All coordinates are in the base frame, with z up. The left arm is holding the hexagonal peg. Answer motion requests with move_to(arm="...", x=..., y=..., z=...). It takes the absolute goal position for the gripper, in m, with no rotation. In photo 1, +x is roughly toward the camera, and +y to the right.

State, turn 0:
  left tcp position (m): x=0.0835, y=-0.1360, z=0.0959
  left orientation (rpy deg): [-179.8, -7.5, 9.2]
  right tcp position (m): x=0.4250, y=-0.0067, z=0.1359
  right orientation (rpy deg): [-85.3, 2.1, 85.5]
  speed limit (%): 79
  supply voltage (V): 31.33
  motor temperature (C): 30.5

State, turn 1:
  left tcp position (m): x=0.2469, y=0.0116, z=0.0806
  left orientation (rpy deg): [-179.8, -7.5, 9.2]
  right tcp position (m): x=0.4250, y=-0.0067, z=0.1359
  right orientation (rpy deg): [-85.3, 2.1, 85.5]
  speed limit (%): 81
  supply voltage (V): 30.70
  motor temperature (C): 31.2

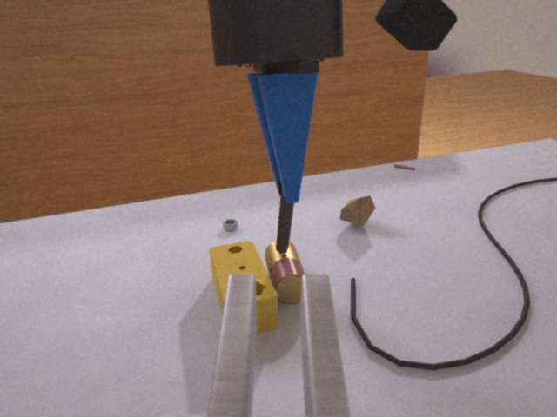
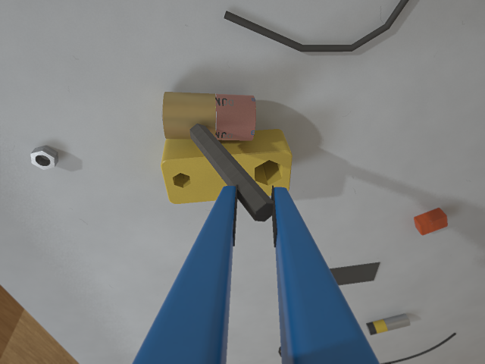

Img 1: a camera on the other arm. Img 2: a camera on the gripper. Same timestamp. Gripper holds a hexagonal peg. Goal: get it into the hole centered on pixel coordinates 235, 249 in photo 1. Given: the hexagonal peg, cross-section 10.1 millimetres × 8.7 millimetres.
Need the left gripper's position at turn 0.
x=0.0835, y=-0.1360, z=0.0959
